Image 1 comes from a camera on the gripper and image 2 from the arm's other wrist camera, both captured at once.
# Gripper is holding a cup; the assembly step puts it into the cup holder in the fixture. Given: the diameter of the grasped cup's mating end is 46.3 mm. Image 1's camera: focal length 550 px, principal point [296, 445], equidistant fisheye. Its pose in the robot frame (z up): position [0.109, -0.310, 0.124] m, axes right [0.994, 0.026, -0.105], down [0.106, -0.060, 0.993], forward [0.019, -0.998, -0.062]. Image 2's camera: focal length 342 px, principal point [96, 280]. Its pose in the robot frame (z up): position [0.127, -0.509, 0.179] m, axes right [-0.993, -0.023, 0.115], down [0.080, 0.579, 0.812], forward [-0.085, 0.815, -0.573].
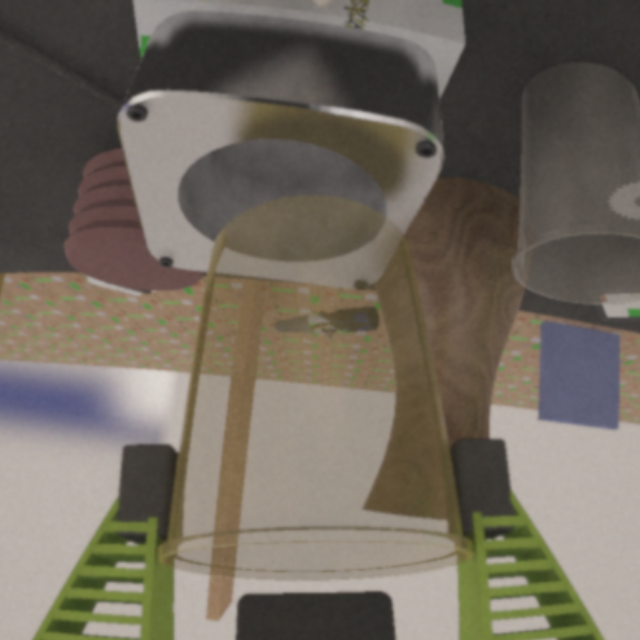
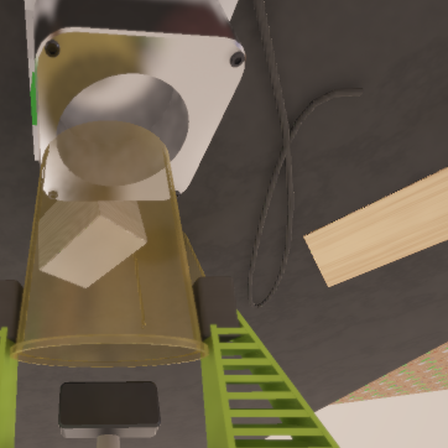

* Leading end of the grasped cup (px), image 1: [310, 265]
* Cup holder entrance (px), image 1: [281, 209]
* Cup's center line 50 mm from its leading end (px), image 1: [314, 473]
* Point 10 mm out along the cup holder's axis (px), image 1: [276, 242]
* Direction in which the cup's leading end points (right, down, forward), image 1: [-0.01, -0.94, 0.33]
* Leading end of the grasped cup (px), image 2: [105, 169]
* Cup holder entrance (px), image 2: [122, 139]
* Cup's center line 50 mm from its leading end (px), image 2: [107, 300]
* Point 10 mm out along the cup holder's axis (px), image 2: [125, 158]
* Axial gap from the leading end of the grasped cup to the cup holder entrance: 15.2 mm
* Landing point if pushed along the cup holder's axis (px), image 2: [100, 140]
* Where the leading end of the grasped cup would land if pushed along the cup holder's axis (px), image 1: [315, 212]

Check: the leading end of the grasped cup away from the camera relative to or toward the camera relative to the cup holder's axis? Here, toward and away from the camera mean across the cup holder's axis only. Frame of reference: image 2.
Toward

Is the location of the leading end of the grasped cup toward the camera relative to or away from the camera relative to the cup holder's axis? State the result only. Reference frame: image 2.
Toward

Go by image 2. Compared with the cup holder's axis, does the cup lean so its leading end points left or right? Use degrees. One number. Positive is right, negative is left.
7

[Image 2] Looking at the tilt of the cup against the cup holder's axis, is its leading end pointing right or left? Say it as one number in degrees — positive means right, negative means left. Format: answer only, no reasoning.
7

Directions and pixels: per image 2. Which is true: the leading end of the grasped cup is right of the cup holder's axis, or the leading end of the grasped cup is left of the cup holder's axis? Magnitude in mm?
Left, 8.2 mm

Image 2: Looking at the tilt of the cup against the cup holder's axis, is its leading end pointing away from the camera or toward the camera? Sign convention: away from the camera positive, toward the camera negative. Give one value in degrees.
-7

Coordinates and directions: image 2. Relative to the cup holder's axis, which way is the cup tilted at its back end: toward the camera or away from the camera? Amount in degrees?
Away, 7 degrees

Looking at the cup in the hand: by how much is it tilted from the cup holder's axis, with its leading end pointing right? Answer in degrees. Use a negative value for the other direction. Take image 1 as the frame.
-5
